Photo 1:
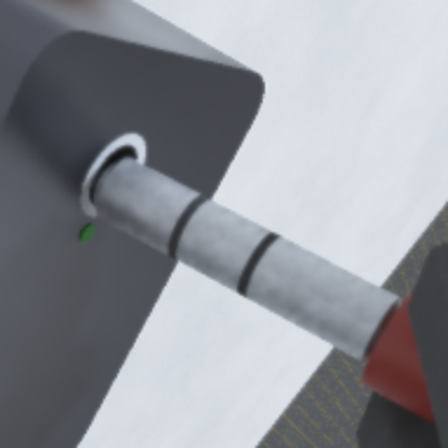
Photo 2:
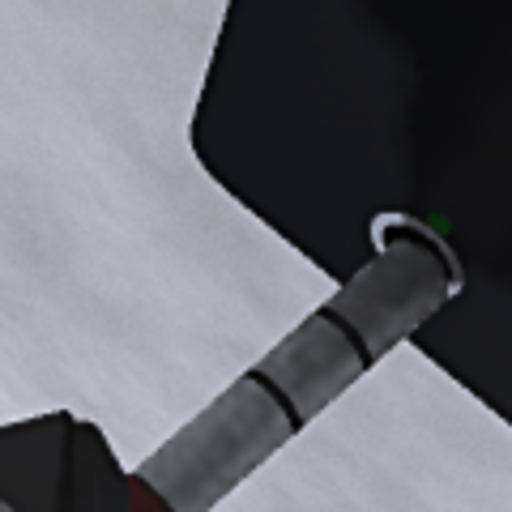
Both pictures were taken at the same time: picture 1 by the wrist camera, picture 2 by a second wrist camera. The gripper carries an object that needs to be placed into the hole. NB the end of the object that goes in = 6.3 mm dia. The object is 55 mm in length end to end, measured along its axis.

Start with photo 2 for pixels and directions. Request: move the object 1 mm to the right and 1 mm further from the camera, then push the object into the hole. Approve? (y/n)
No. That move goes the wrong way. Swing the object's rear end 7 degrees to the right and 4 degrees nearer to the camera, pivoting on its tip. Move the object 1 mm to the left and 1 mm further from the camera. Then slide it straight in.
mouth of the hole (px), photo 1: [113, 175]
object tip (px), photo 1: [107, 184]
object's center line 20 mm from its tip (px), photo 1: [289, 281]
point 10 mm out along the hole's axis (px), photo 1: [192, 228]
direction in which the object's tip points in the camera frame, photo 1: [-0.79, -0.49, 0.37]
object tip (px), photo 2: [426, 265]
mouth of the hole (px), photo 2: [416, 254]
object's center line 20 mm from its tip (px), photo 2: [241, 428]
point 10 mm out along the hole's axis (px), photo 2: [339, 344]
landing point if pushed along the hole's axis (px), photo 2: [430, 260]
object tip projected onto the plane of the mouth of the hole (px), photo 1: [103, 181]
